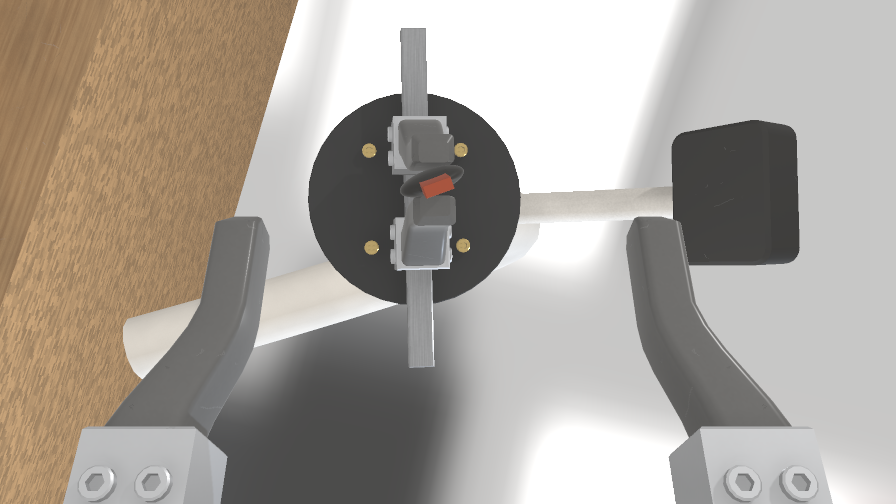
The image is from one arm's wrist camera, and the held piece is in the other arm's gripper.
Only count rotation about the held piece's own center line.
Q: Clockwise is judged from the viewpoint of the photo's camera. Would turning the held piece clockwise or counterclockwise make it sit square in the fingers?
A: Clockwise
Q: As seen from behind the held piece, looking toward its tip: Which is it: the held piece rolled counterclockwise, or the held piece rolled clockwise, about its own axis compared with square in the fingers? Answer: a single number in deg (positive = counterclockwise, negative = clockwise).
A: -19
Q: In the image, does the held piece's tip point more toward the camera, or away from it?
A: Toward
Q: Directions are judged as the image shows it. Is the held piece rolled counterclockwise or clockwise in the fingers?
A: Counterclockwise
